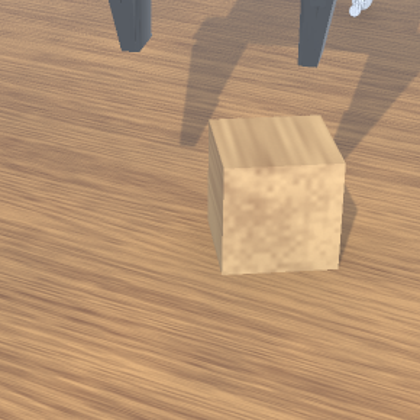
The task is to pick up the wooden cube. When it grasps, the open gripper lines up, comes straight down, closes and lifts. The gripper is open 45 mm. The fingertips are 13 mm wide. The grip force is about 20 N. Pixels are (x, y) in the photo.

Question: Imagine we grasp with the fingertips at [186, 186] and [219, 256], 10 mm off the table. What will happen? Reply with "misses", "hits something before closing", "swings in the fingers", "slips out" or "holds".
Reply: holds
